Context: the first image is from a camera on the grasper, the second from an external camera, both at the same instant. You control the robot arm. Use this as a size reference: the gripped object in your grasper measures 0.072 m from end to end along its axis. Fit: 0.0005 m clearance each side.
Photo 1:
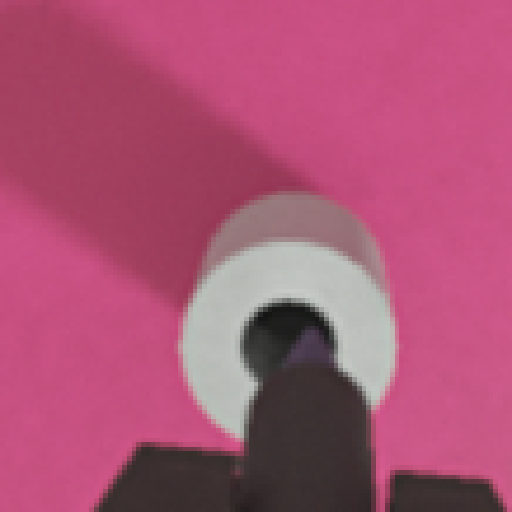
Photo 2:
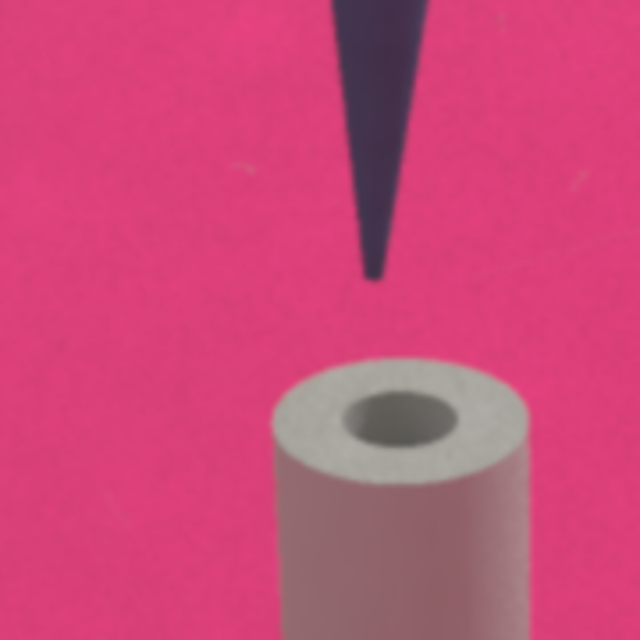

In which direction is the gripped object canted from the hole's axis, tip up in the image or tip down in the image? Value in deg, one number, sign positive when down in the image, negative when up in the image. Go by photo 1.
-3
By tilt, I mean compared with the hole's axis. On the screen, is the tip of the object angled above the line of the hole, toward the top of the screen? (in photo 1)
Yes
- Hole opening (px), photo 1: (288, 346)
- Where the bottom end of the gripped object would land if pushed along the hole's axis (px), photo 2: (377, 398)
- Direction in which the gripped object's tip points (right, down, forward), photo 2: [0.06, 0.88, 0.46]
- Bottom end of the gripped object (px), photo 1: (312, 336)
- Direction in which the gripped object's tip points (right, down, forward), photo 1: [0.00, -0.20, 0.98]
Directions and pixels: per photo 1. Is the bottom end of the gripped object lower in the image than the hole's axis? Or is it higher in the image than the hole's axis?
Higher
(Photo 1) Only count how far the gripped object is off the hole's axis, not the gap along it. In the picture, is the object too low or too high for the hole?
It's too high in the picture.
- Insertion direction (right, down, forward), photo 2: [0.10, 0.90, 0.43]
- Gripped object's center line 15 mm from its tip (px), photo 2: (377, 94)
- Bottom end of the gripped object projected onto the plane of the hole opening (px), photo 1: (312, 314)
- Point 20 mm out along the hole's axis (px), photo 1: (284, 394)
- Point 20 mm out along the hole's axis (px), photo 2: (393, 177)
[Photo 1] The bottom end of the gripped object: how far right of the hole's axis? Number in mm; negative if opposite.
2.1
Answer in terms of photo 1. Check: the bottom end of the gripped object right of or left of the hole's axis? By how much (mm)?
2.1 mm right
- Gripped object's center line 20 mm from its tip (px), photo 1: (310, 398)
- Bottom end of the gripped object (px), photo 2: (373, 277)
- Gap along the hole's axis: 10.4 mm
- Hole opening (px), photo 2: (399, 419)
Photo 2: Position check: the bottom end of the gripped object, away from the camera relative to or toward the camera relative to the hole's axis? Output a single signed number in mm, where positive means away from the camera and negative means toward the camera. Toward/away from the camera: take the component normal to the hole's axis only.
3.2
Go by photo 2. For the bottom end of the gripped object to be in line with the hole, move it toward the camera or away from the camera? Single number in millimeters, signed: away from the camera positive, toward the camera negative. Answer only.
-3.2
